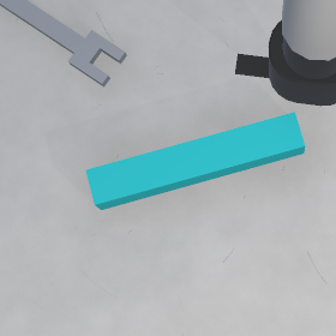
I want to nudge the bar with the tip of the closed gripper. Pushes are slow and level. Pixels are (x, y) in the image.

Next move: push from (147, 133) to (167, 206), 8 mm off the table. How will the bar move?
It slides, and turns counterclockwise by about 35° (seen from above).
